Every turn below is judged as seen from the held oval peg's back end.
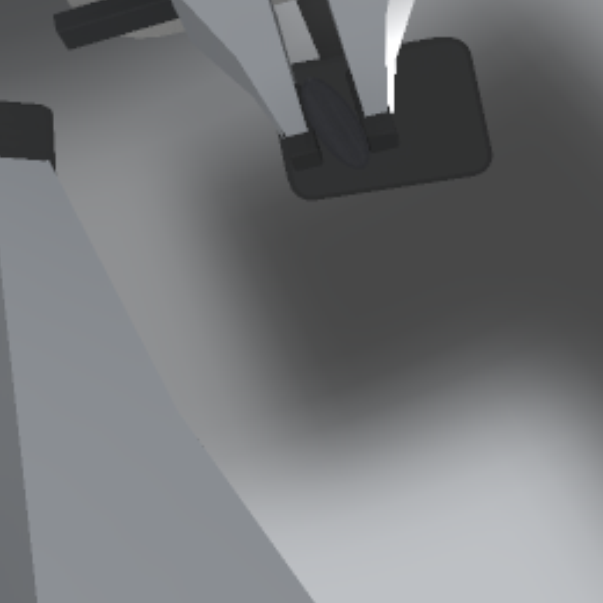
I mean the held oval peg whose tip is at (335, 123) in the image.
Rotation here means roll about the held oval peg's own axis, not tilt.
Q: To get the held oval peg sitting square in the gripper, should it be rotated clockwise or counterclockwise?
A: Counterclockwise
